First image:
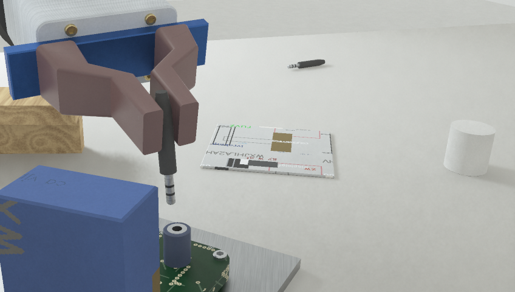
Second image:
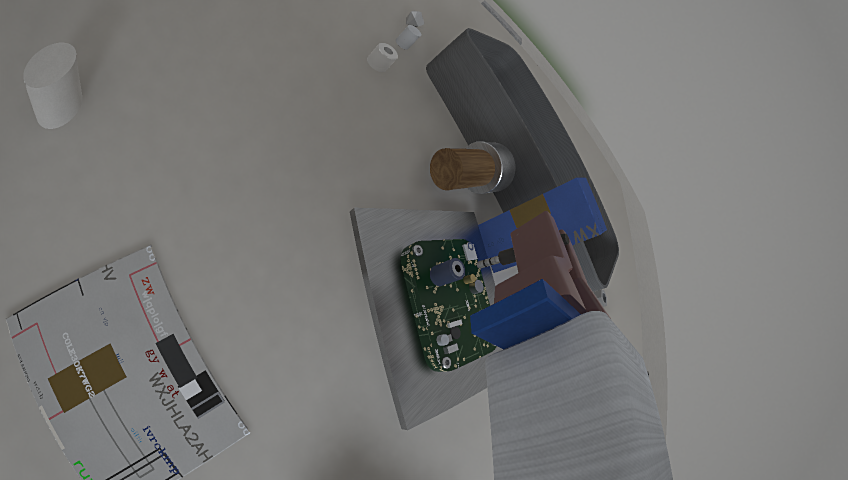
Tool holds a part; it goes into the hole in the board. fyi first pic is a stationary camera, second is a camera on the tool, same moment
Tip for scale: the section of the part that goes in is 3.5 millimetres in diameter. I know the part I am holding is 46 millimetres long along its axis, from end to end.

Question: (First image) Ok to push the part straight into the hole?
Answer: Not yet. Swing the part's rear end 4° right, pivoting on its tip. Move the part 2 mm right. Then slide it straight in.
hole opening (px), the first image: (177, 228)
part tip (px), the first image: (171, 203)
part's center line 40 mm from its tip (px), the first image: (162, 107)
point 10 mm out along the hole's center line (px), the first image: (176, 206)
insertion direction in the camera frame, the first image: [-0.05, 0.92, 0.39]
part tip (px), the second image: (478, 265)
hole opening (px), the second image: (457, 268)
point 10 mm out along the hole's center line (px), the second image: (472, 262)
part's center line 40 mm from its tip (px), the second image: (553, 242)
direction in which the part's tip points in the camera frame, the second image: [-0.68, 0.27, 0.68]
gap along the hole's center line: 12 mm
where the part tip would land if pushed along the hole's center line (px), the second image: (460, 271)
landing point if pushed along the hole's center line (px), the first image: (171, 229)

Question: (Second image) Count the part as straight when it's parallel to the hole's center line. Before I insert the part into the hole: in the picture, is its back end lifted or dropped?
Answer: Dropped

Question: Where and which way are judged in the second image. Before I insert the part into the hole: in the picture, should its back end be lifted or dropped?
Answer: Lifted
